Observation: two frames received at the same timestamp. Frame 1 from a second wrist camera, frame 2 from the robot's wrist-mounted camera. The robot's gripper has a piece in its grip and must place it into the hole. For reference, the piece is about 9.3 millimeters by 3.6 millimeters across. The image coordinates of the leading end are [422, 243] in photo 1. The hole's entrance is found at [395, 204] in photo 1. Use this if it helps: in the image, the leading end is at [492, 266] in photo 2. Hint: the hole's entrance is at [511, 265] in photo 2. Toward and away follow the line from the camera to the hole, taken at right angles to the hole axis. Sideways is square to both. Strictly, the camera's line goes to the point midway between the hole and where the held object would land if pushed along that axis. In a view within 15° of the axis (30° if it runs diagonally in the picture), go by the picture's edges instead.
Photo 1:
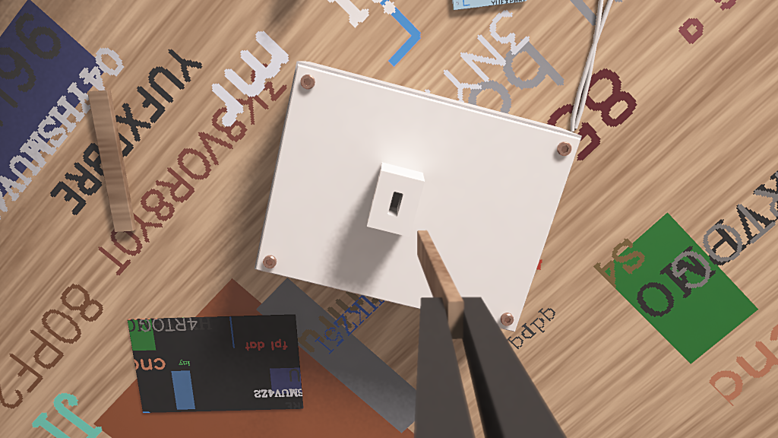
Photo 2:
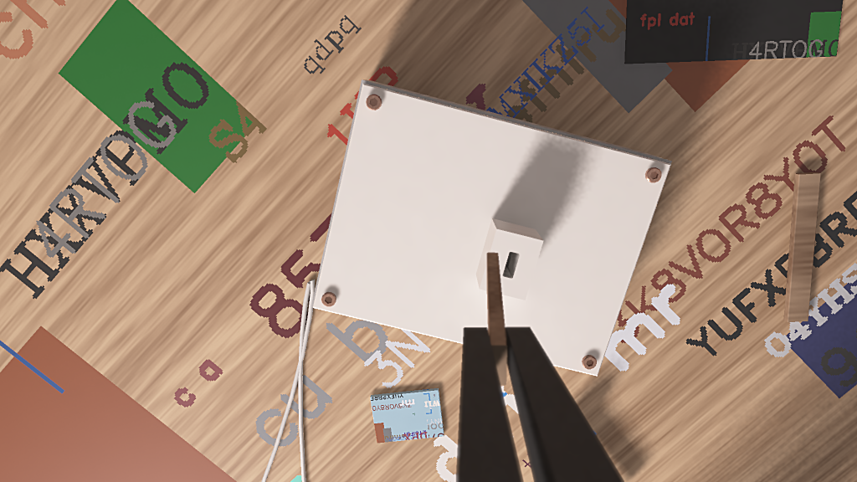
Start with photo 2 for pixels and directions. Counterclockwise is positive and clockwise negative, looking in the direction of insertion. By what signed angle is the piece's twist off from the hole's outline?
+15°
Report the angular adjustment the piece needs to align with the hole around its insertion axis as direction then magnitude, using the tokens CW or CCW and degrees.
CW 15
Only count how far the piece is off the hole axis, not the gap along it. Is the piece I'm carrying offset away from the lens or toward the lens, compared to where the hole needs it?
It's offset toward the lens.
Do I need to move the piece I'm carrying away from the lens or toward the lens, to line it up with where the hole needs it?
I need to move it away from the lens.
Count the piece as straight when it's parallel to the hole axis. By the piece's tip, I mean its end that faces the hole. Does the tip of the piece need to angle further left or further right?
Further left
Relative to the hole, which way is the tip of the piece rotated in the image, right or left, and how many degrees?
Right, 5 degrees
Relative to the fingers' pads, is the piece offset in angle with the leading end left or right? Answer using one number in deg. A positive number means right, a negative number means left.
4
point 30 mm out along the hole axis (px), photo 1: [395, 225]
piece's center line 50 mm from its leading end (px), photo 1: [445, 295]
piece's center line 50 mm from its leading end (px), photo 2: [496, 333]
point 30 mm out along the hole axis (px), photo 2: [522, 292]
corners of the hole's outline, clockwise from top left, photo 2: [509, 251], [520, 253], [512, 278], [502, 276]
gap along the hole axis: 27 mm
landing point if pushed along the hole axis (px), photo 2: [485, 245]
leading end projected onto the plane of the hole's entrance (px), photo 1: [419, 222]
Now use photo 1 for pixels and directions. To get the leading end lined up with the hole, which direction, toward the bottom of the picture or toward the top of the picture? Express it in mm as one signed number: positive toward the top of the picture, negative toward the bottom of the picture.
7
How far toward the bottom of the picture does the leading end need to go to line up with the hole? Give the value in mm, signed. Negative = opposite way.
-7
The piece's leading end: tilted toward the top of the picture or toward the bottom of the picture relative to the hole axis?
down
